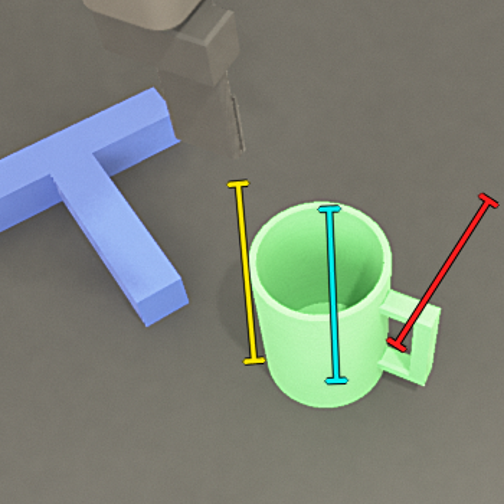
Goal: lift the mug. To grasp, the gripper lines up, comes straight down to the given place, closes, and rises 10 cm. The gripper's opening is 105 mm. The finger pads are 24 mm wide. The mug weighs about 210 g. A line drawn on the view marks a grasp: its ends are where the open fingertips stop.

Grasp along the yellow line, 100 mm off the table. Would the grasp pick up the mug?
No
